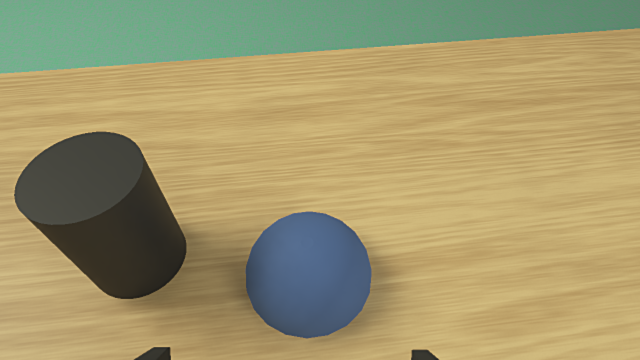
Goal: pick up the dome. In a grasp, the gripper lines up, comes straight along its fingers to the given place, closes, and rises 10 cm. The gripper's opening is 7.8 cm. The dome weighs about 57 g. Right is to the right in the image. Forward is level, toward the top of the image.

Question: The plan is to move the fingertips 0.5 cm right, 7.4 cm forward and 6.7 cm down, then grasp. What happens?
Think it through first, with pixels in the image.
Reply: Open fingertips: (243, 251) and (379, 252)
Their height above the table: 0.9 cm
Way in: clear.
The fingers overlap it by 3.5 cm from their tips.
Width at the pads: 6.6 cm
Once gripped, the pads press on it about 15° from head-on.
Weight: about 57 g
Center of mass: (308, 263)
The pads can hold that.
Answer: It's held firmly, and lifts cleanly.

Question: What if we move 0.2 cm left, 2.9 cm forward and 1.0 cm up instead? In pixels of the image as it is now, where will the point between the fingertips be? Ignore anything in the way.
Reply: (288, 260)

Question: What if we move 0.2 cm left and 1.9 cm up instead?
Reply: (280, 335)
